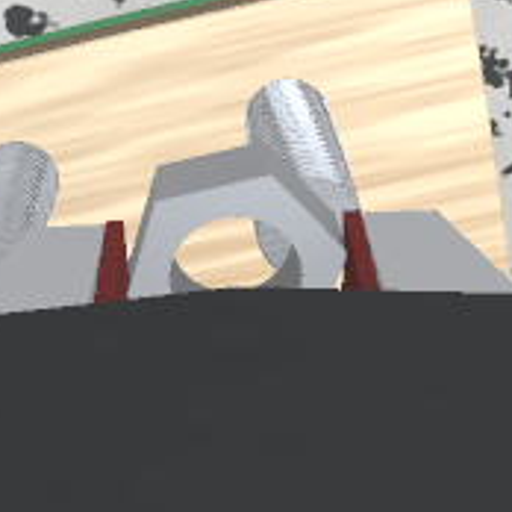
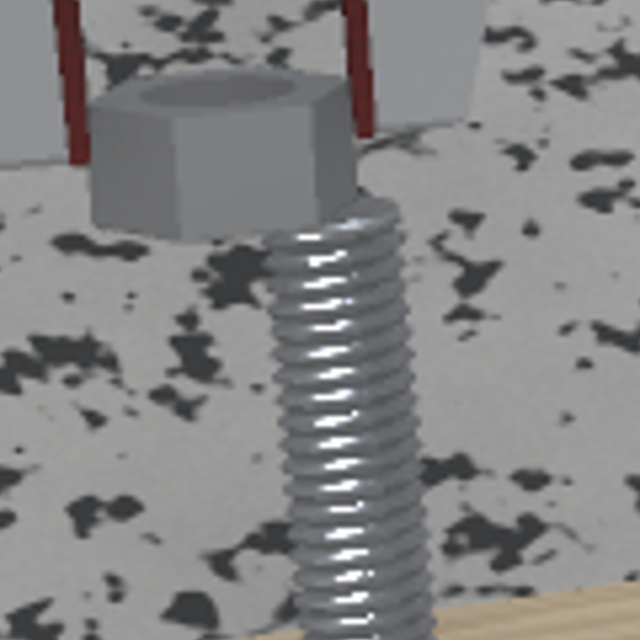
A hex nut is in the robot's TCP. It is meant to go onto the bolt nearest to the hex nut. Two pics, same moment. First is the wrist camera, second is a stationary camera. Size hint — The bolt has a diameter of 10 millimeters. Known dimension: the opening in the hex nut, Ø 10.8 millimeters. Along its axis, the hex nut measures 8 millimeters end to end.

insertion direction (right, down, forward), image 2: [0.10, 0.96, 0.26]
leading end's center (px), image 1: (231, 236)
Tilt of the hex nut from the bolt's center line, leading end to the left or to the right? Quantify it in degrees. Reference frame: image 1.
left, 2 degrees
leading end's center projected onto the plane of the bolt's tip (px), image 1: (231, 234)
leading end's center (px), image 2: (225, 214)
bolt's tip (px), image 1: (310, 231)
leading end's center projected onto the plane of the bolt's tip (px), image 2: (226, 220)
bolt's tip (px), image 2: (329, 210)
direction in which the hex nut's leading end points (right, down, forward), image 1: [-0.07, -0.39, 0.92]
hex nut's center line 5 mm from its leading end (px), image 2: (221, 142)
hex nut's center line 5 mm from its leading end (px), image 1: (233, 260)
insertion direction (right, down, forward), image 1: [-0.03, -0.39, 0.92]
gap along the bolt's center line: 0.4 mm
